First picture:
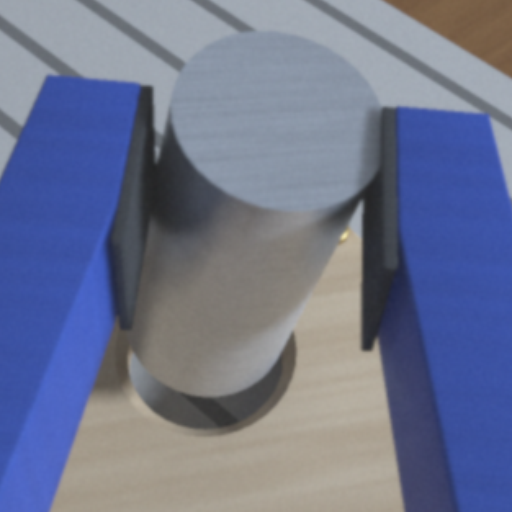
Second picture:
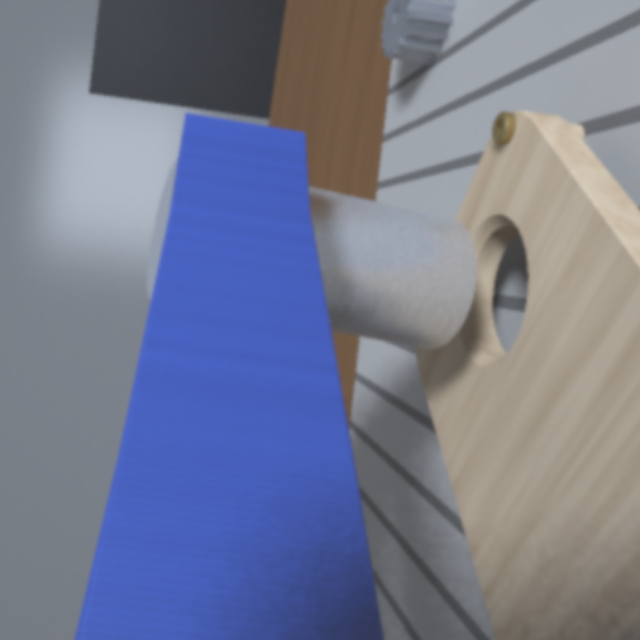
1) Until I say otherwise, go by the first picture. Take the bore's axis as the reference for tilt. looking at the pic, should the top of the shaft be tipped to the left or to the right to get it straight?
left
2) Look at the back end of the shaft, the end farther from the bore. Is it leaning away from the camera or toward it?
Toward it
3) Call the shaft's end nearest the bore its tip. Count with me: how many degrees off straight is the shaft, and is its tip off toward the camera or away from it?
3 degrees, away from the camera.
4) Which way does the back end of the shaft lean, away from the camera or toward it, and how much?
Toward the camera, 3 degrees.
